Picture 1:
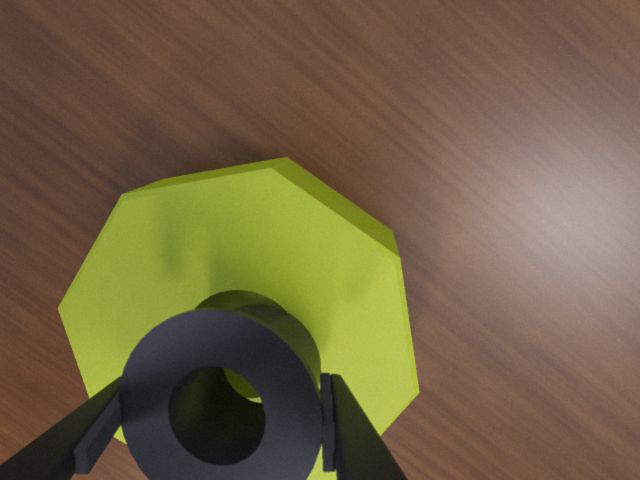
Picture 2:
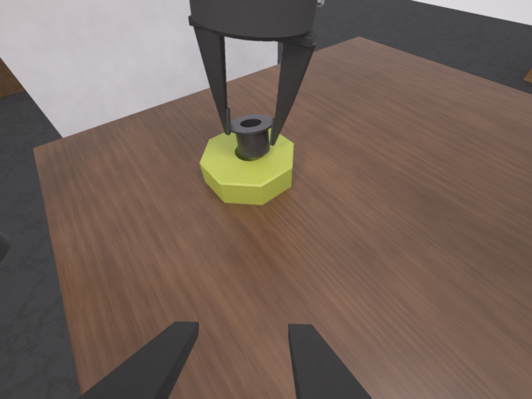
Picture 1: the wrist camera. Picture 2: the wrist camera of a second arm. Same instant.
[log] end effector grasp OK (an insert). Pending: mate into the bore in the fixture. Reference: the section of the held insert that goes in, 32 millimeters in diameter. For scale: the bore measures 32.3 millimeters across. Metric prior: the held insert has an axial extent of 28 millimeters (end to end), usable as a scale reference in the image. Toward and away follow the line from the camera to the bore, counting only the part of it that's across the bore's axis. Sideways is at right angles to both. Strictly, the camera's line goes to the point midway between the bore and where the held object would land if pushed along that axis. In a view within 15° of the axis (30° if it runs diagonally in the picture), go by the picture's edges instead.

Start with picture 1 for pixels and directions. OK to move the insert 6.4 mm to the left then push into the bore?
Not yet. Tilt the insert's rear end 10 deg to the right and 6 deg away from the viewer, pivoting on its leading end. Then make that move, and push it straight in.
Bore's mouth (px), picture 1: (242, 346)
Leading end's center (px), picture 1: (260, 364)
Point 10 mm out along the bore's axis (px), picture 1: (232, 366)
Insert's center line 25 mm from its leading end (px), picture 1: (222, 408)
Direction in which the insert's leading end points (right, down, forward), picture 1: [0.19, -0.10, 0.98]
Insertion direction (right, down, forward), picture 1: [0.08, -0.27, 0.96]
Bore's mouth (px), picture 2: (250, 150)
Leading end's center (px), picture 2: (254, 149)
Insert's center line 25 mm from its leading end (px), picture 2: (251, 126)
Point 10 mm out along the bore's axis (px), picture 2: (249, 143)
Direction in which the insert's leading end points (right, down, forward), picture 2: [0.09, 0.78, 0.62]
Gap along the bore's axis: 4.6 mm
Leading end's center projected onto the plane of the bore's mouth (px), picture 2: (254, 153)
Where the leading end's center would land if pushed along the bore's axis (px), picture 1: (264, 355)
